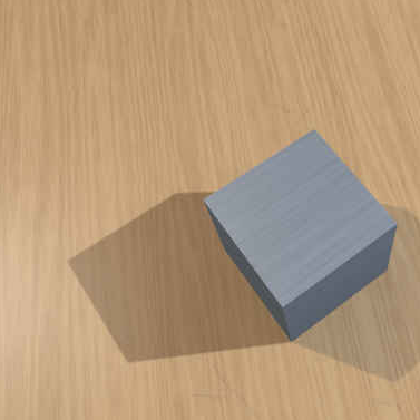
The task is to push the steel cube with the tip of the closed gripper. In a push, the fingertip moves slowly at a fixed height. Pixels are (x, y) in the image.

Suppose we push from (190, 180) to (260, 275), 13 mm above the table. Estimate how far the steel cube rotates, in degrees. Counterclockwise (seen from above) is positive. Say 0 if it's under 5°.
36

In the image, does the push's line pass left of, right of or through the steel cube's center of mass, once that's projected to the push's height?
Left of it

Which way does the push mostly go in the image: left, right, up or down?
down
